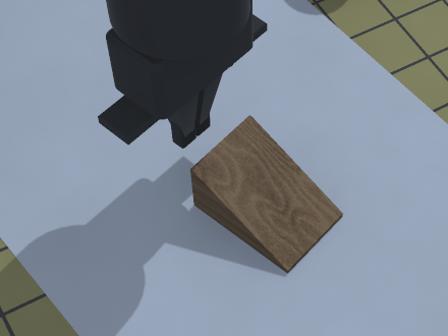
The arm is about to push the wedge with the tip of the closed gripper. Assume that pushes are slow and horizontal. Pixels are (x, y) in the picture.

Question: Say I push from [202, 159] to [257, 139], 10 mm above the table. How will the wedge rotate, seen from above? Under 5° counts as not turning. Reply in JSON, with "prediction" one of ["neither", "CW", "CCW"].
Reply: {"prediction": "CW"}
